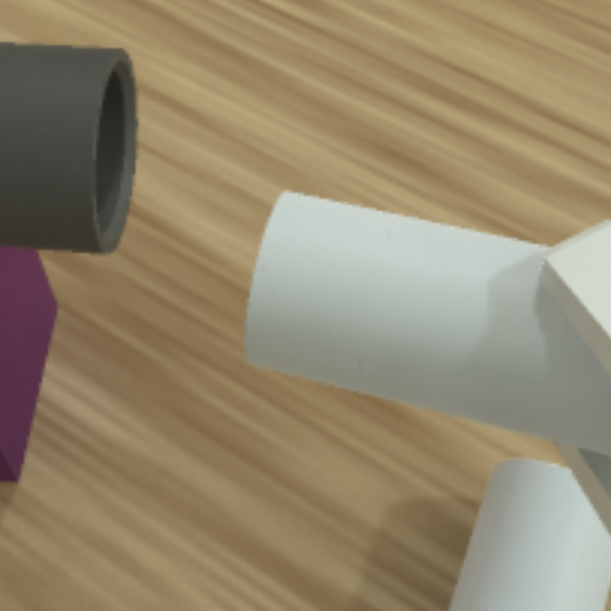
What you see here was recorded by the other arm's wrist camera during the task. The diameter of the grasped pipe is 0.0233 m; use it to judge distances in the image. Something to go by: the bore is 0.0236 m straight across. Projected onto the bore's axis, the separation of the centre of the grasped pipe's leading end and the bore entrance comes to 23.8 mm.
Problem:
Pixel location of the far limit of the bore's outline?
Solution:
[132, 155]
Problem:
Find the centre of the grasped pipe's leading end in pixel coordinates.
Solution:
[269, 277]
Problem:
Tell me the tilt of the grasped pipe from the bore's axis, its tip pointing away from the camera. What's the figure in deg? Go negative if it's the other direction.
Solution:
5
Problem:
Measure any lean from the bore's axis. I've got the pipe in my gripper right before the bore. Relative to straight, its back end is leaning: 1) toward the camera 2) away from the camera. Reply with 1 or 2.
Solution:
1
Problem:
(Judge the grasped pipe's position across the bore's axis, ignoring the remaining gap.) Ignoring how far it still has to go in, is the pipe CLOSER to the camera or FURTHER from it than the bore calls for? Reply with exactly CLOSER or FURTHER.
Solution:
CLOSER
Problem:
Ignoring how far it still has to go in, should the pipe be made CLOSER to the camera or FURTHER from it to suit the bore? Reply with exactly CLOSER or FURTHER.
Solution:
FURTHER
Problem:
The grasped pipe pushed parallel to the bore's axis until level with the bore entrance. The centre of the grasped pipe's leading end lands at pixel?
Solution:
[94, 262]
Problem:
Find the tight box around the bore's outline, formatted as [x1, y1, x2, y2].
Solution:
[97, 69, 133, 233]
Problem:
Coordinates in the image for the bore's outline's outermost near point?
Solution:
[98, 146]
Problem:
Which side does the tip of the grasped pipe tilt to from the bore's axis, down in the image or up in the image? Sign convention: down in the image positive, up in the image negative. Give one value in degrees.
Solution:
-8
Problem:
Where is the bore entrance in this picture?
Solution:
[116, 151]
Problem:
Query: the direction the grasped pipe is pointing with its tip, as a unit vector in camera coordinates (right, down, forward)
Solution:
[-0.94, -0.18, 0.28]
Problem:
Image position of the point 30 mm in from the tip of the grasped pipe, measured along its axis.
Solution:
[499, 330]
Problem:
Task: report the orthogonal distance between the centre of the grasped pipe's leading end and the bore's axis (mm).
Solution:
18 mm
